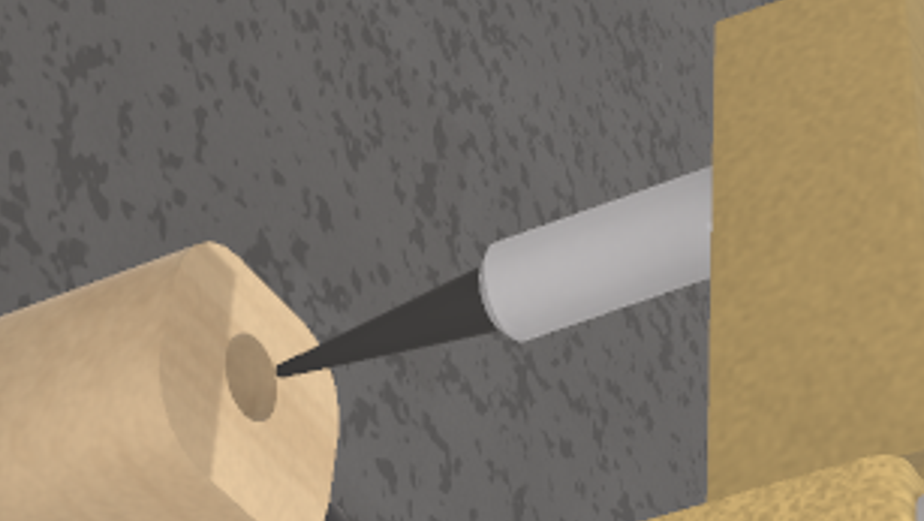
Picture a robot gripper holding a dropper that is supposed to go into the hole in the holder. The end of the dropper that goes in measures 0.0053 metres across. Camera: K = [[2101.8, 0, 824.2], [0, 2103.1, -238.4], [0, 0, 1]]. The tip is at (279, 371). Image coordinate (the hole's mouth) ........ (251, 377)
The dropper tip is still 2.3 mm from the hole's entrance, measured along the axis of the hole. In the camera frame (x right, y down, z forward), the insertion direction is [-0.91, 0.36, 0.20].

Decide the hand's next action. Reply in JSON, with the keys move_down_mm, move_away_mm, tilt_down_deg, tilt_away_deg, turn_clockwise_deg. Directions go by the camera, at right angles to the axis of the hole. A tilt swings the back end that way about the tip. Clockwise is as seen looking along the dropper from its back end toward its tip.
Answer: {"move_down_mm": -0.3, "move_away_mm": -0.2, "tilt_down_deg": 0, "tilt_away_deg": 0, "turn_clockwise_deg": 0}

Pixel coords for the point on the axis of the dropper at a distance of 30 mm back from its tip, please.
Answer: (622, 252)

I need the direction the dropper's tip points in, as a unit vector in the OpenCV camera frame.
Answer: [-0.91, 0.36, 0.20]

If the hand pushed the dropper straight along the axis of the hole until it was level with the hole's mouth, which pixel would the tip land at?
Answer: (254, 380)
